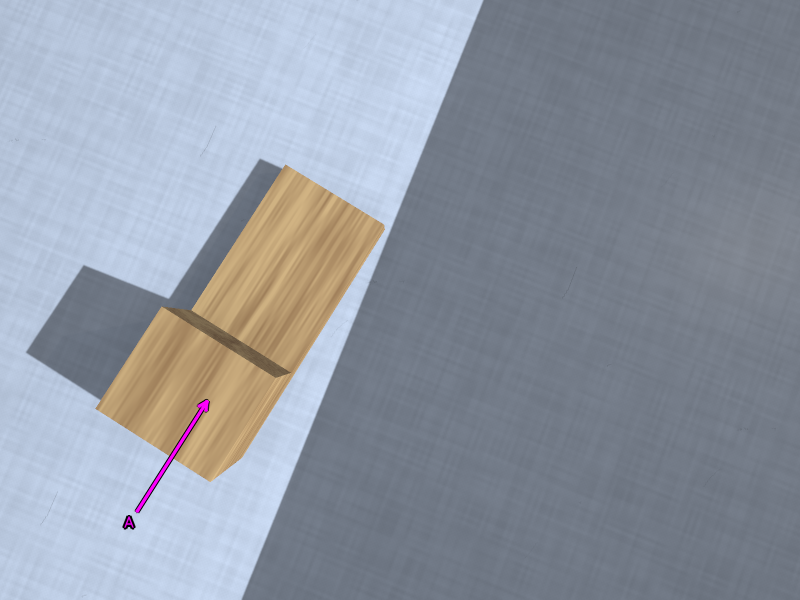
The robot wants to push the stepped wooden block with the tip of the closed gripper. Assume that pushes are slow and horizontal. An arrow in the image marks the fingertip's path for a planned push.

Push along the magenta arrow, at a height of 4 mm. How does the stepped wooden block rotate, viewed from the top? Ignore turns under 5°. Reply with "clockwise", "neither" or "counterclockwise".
neither
